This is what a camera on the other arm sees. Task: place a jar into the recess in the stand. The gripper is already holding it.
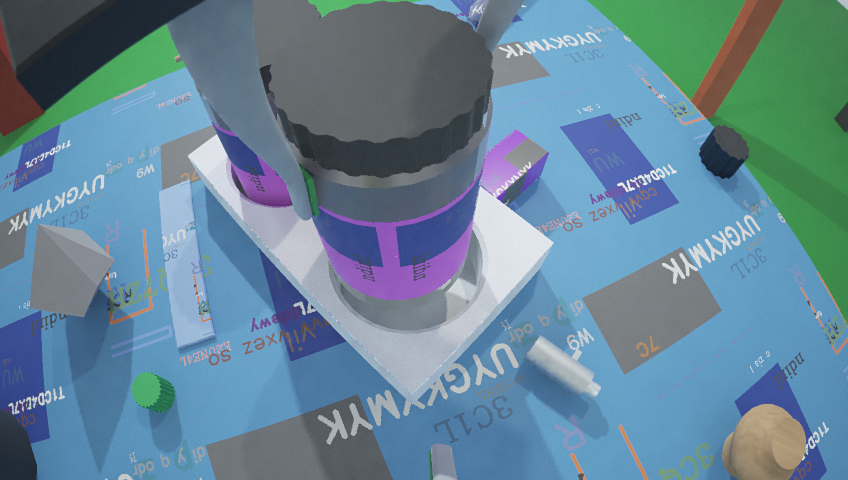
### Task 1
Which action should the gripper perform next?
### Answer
Move the jar 4 mm to the right and 4 mm toward the viewer. Then push it straight in.
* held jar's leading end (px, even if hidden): (398, 246)
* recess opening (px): (408, 256)
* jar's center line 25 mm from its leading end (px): (395, 215)
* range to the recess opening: 18.7 cm
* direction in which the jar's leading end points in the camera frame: [0.00, 0.47, 0.88]
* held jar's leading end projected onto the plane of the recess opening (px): (398, 248)
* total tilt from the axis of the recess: 2°
